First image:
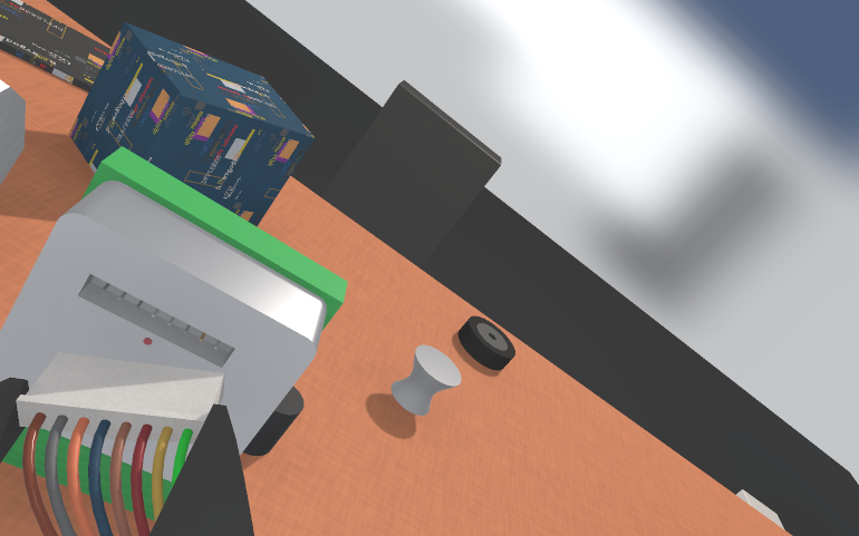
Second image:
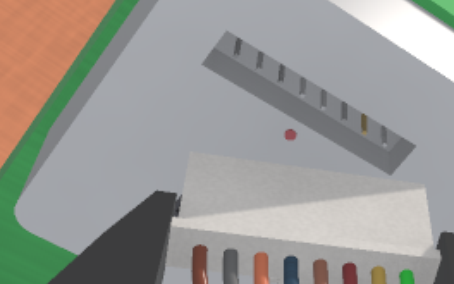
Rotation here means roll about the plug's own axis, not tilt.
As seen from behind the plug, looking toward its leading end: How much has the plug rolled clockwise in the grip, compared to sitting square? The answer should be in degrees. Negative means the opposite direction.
0

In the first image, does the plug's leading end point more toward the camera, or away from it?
Away
